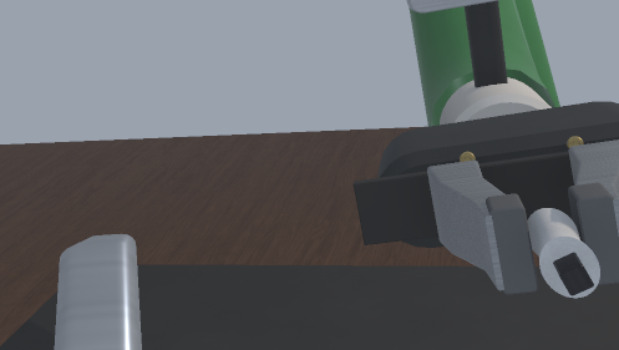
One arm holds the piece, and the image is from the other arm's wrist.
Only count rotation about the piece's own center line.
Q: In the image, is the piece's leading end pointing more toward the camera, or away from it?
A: toward
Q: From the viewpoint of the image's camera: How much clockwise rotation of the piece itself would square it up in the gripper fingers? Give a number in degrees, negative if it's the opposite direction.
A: +19
